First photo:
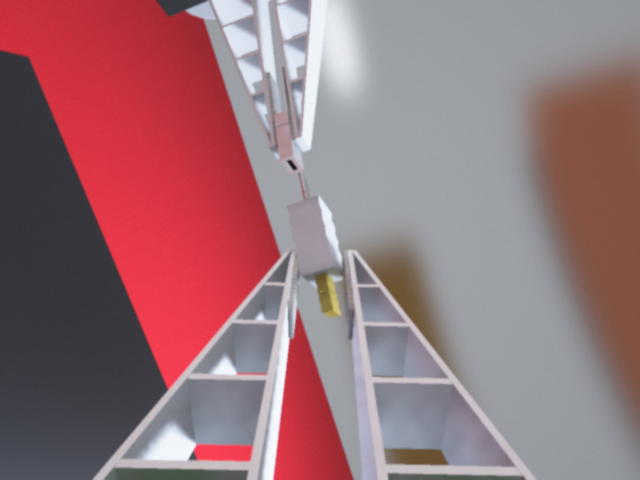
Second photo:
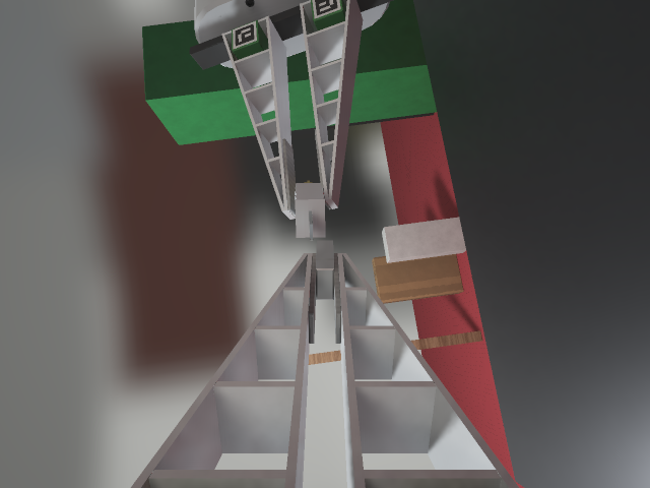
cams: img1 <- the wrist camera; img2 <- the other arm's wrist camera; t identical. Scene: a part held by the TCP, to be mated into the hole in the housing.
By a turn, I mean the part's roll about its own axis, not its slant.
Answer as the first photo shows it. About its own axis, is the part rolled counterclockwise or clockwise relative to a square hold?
Counterclockwise
